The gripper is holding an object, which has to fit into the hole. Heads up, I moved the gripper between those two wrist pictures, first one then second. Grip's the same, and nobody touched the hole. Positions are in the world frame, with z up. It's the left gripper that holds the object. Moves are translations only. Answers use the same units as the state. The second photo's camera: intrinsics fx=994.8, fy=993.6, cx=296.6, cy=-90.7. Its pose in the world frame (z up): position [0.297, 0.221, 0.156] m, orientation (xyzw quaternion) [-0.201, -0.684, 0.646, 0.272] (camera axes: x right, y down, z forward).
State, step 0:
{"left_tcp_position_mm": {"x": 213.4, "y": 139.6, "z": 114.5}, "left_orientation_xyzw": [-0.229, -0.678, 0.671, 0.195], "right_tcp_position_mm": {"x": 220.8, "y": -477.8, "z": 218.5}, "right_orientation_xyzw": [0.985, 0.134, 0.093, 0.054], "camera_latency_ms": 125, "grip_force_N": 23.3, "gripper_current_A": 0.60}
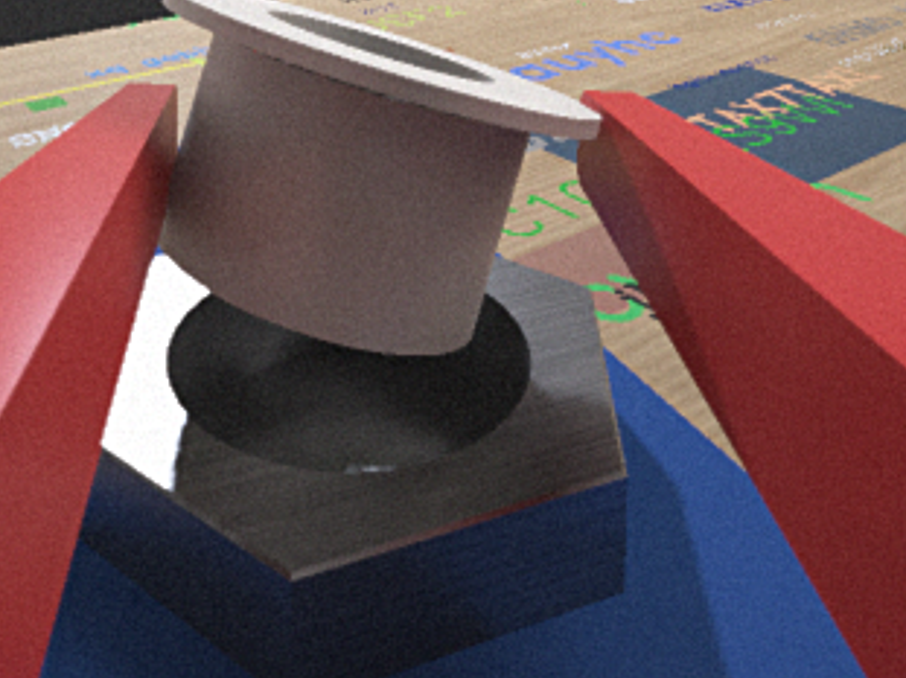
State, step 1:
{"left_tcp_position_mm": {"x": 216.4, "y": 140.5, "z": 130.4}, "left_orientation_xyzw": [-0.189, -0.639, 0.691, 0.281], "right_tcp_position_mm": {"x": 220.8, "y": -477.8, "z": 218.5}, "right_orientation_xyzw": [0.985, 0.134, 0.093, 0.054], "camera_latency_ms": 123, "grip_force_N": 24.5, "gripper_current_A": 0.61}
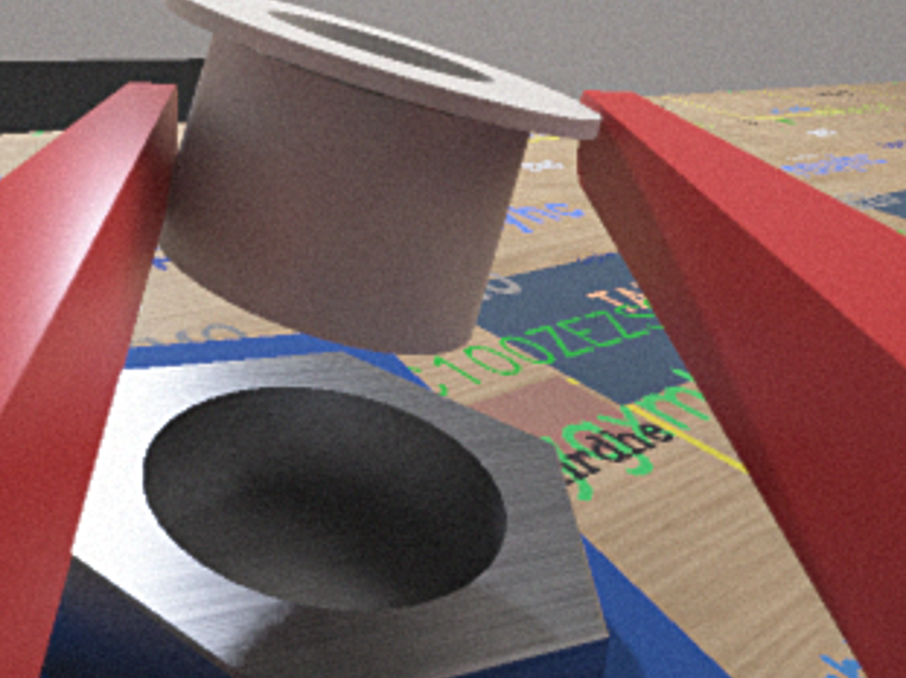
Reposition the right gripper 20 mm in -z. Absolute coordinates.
{"x": 220.8, "y": -477.8, "z": 198.5}
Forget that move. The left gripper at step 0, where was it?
{"x": 213.4, "y": 139.6, "z": 114.5}
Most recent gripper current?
0.61 A
